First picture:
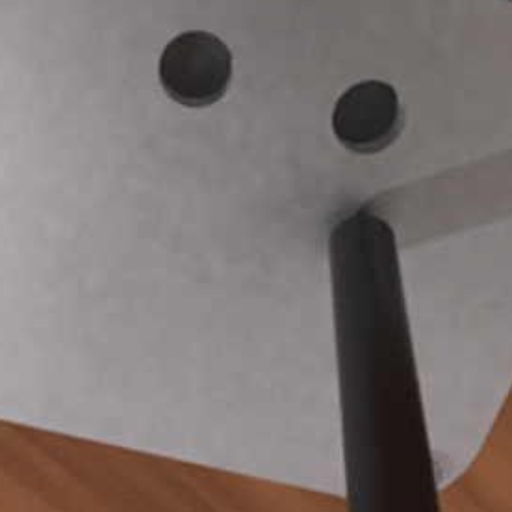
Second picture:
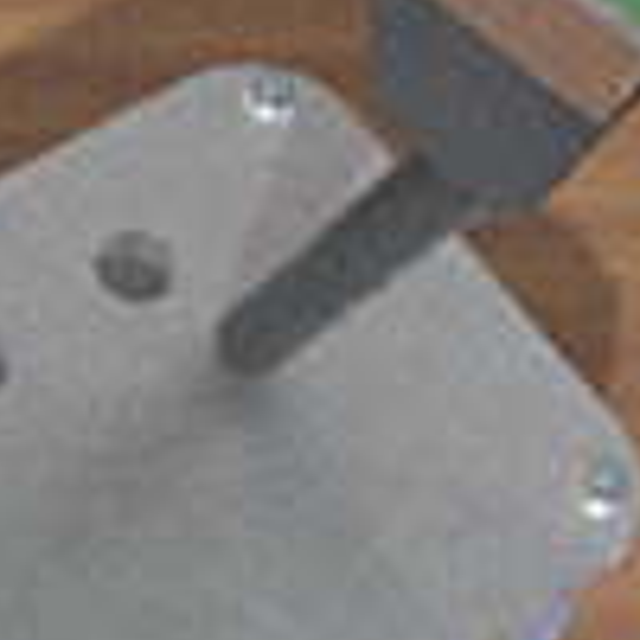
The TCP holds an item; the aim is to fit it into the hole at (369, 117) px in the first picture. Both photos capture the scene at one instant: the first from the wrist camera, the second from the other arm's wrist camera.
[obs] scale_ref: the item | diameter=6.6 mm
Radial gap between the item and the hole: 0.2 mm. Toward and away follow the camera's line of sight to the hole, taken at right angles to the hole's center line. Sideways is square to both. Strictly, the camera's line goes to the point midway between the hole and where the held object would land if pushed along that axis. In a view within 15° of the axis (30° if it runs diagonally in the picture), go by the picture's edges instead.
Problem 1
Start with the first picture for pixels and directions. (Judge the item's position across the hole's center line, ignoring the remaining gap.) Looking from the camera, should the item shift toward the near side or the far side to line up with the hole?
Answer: Near side

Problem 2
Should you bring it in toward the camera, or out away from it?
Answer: In toward the camera

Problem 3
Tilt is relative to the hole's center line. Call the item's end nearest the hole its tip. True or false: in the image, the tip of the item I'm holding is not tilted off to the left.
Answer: True

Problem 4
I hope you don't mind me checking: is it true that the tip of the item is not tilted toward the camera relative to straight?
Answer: No

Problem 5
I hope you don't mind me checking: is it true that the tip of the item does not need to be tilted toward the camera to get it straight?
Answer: Yes

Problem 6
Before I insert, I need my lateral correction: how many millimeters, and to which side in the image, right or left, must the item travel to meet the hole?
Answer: 6.4 mm, right

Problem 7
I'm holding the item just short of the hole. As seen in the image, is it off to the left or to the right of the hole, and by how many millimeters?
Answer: To the left, 6.4 mm

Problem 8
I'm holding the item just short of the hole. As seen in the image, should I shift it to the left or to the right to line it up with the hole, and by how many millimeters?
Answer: To the right, 6.4 mm
